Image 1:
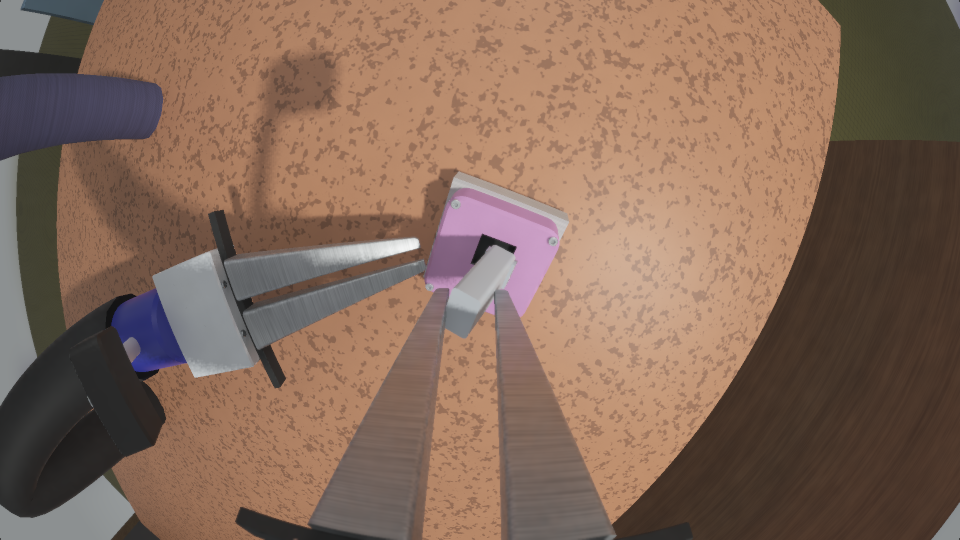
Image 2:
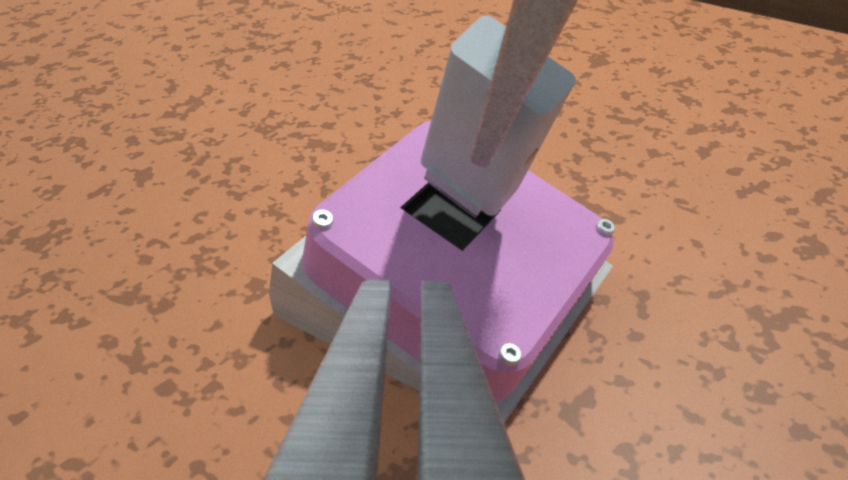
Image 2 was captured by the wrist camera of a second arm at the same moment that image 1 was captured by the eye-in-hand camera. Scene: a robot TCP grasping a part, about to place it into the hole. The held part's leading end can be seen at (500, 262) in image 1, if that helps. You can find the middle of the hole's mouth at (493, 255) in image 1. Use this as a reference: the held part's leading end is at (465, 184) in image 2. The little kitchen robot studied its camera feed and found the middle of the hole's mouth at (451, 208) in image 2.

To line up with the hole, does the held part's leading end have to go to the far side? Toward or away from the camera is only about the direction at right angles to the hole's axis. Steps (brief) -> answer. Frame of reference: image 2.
Image 2: tip at (465, 184), hole at (451, 208)
Image 1: tip at (500, 262), hole at (493, 255)
Let g be the gap along the axis, d the offset away from image 2's camera, and s the offset to the right in image 2
s ≈ 1.1 mm
In image 2 it looks 8.0 mm out along the axis: 0.71 g + 0.71 d = 8.0
In image 1 it looks 5.2 mm across the axis (right is positive): 0.98 d + 0.17 s = 5.2
Solving: g = 6.2 mm, d = 5.1 mm
Answer: no

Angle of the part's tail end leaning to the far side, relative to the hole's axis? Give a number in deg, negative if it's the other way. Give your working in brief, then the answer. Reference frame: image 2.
If it were straight, the part would be seen about 47° from end-on
It's seen about 32° from end-on
Its tail end leans 47 - 32 = 15° to the near side, so its tip points to the far side
Answer: -15

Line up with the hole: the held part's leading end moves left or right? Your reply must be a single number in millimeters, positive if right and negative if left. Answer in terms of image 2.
-1.1

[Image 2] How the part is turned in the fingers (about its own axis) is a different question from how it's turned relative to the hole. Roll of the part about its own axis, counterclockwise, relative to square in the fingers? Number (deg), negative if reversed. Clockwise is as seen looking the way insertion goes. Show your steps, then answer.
Across its tip, its midline runs from (446, 170) to (484, 198)
Square in the fingers, that would run from (443, 175) to (487, 192)
So it's rolled about 18° clockwise
Answer: -18

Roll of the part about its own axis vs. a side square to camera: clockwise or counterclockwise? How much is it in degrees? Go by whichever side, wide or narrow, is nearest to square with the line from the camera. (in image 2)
clockwise, 18 degrees
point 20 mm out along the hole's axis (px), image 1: (489, 272)
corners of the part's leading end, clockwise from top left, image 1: (494, 248), (515, 259), (506, 276), (487, 266)
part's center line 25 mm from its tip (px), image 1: (483, 284)
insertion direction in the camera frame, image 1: [0.15, -0.50, 0.85]
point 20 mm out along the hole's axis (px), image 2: (470, 159)
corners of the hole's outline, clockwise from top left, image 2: (403, 207), (442, 172), (498, 210), (461, 248)
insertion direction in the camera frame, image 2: [-0.23, 0.63, 0.74]
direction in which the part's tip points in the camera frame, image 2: [-0.15, 0.43, 0.89]
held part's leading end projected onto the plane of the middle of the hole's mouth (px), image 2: (459, 198)
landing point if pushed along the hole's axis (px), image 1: (501, 257)
